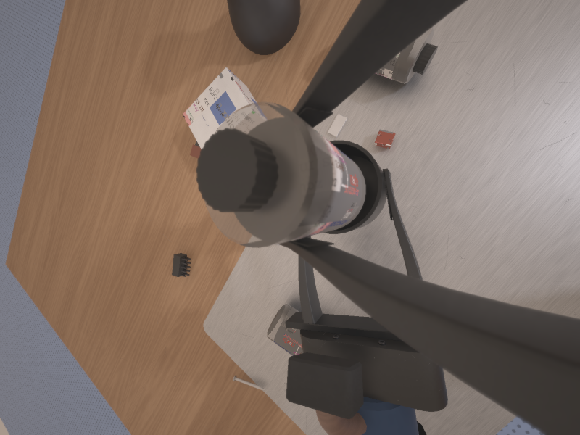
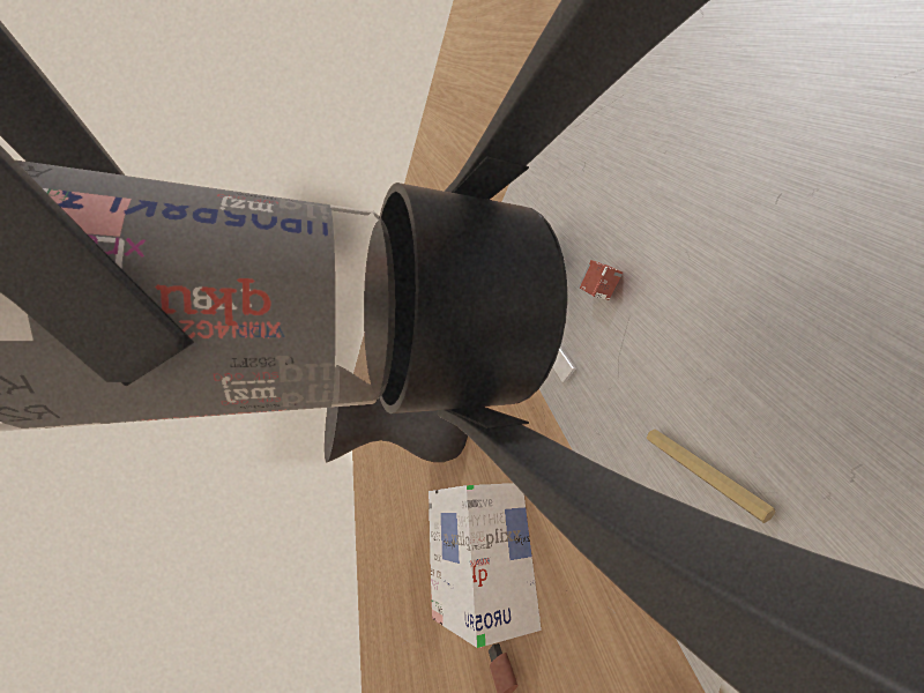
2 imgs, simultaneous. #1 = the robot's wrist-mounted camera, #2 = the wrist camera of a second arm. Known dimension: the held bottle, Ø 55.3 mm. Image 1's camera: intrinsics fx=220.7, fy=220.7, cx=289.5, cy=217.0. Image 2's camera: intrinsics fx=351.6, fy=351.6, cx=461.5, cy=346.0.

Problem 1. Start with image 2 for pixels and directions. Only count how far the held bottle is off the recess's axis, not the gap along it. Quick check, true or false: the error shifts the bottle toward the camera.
True

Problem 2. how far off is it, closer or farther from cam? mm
closer, 3.5 mm

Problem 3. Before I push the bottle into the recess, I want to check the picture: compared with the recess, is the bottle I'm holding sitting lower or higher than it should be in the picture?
lower

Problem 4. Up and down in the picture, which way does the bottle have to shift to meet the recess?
Up
